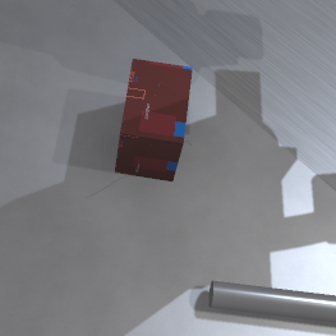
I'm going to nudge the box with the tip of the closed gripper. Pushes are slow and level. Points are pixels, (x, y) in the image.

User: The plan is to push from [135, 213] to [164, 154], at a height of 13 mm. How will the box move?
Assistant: It slides, and turns counterclockwise by about 15° (seen from above).
